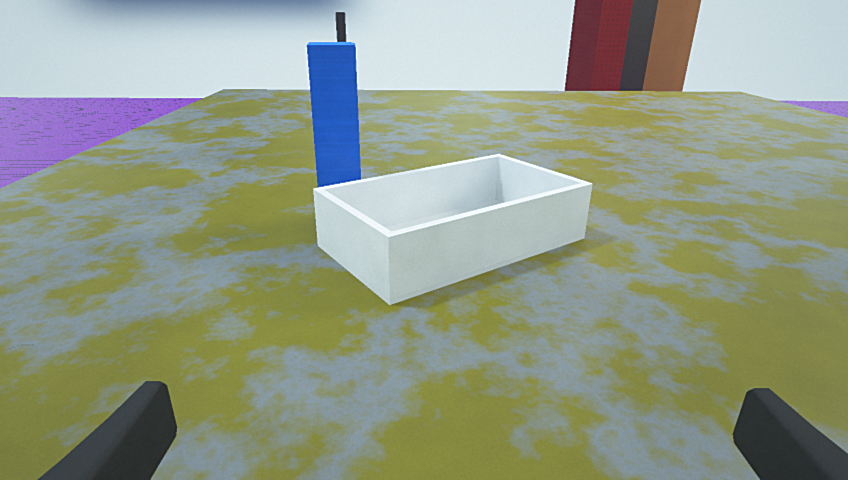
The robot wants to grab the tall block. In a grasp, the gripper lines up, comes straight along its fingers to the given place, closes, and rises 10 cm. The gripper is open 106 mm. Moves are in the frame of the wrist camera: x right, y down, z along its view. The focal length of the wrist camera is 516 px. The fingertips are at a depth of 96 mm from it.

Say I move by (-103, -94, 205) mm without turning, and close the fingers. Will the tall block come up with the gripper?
No
